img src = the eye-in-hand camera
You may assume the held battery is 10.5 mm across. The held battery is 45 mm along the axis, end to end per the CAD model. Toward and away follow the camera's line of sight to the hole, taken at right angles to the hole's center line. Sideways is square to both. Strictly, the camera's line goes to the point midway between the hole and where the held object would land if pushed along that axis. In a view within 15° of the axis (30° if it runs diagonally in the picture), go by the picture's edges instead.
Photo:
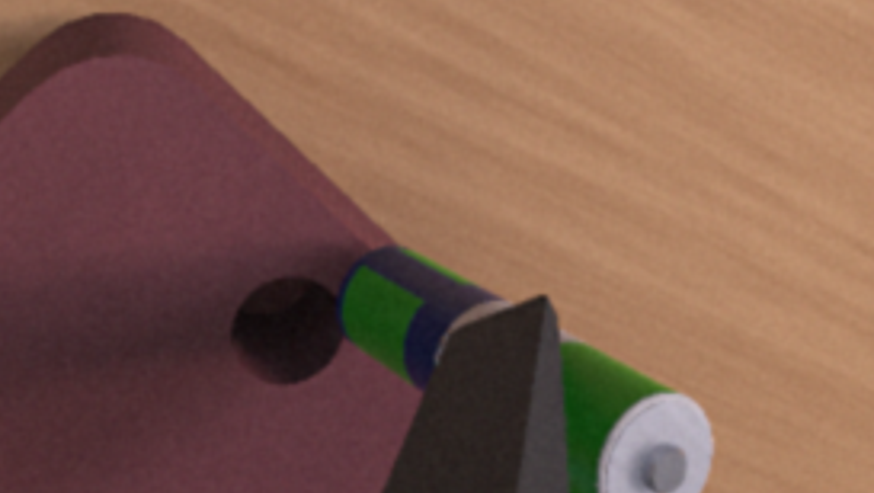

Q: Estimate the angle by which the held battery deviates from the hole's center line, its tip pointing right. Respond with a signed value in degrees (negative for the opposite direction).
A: -16
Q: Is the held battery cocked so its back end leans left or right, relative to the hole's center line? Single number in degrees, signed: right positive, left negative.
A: 16
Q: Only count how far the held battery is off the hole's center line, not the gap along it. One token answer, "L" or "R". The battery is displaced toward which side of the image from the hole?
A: R
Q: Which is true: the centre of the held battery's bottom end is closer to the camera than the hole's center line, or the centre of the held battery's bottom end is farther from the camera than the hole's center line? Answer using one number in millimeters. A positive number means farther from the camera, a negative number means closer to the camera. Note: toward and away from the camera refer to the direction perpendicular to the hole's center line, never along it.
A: -1
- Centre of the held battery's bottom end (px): [383, 297]
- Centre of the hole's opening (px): [288, 331]
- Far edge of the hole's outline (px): [309, 379]
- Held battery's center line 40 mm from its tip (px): [627, 446]
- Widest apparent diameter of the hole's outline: 117 px
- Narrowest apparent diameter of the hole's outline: 105 px
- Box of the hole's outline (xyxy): [231, 276, 344, 385]
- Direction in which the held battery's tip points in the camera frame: [-0.55, -0.08, 0.83]
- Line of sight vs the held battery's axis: 32°
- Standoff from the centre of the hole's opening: 4 mm
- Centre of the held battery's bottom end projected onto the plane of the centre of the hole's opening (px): [376, 284]
